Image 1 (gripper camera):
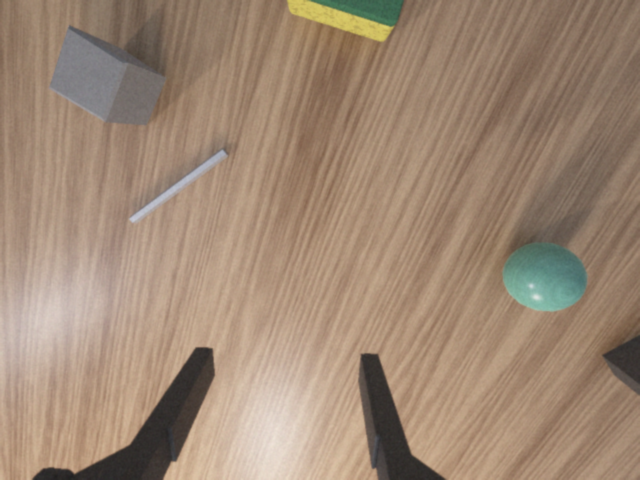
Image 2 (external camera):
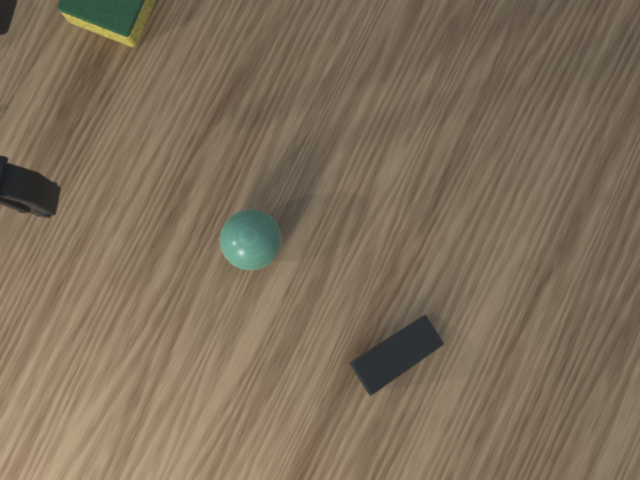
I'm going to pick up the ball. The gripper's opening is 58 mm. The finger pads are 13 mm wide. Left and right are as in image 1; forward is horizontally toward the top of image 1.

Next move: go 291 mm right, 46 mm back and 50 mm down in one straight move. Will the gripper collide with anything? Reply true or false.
false
